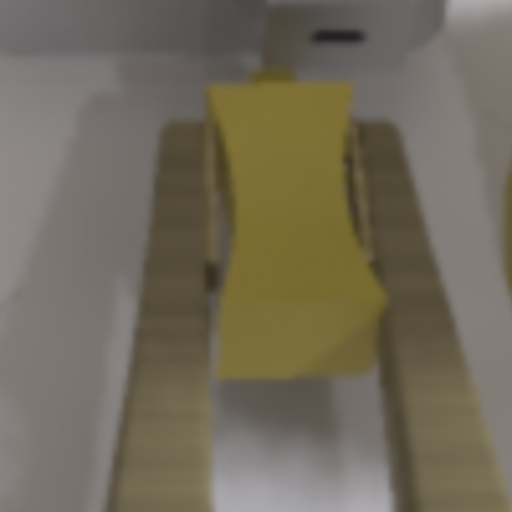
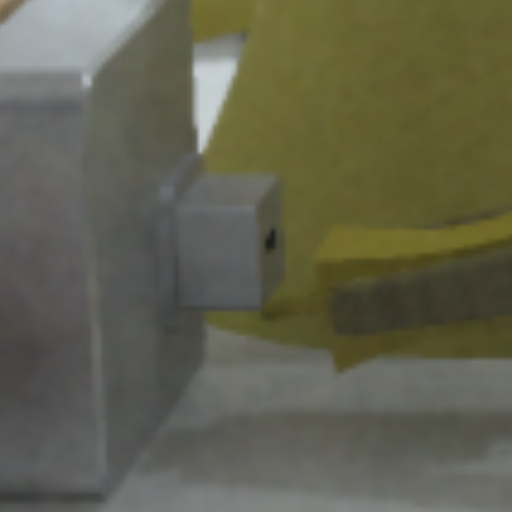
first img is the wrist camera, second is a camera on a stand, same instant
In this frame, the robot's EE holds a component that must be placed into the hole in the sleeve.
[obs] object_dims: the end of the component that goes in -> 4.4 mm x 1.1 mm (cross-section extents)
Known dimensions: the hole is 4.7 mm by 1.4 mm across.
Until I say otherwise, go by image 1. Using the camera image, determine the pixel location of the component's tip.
[271, 73]
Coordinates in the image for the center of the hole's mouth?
[337, 37]
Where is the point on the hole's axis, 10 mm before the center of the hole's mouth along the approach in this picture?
[346, 130]
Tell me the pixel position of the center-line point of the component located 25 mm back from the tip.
[294, 292]
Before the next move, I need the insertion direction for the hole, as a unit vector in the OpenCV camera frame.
[-0.01, -0.83, 0.56]
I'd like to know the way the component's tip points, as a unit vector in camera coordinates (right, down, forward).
[-0.02, -0.73, 0.69]
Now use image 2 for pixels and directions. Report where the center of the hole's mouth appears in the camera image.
[271, 241]
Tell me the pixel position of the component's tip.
[265, 310]
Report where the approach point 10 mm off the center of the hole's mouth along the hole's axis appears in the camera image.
[377, 241]
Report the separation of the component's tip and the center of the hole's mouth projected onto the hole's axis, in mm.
0 mm
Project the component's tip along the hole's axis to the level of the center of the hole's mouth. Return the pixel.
[263, 310]
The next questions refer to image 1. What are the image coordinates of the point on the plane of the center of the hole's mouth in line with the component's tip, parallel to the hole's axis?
[271, 70]
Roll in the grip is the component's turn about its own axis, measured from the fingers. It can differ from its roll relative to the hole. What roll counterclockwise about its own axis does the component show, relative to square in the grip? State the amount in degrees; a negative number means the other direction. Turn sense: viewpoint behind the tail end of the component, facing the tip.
0
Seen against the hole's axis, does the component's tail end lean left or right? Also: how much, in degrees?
Right, 2°
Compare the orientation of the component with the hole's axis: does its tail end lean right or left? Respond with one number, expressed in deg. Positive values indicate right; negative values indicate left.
2
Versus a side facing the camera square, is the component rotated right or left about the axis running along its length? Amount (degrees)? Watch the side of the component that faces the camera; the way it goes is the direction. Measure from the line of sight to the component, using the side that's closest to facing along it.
Can't tell exactly from this view: somewhere between 7° left and 35° right. I'd look again from closer, or from another side.
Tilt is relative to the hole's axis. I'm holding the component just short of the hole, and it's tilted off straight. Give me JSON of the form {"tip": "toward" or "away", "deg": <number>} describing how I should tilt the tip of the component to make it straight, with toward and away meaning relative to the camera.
{"tip": "toward", "deg": 9}
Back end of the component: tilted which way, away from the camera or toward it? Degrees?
Toward the camera, 9°
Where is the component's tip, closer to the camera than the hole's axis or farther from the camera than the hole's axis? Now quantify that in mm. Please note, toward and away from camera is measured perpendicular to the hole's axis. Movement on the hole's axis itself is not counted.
Farther, 4 mm
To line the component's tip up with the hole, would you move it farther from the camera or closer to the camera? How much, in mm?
Closer, 4 mm
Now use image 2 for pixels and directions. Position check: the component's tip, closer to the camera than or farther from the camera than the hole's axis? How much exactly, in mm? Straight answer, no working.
Closer, 4 mm
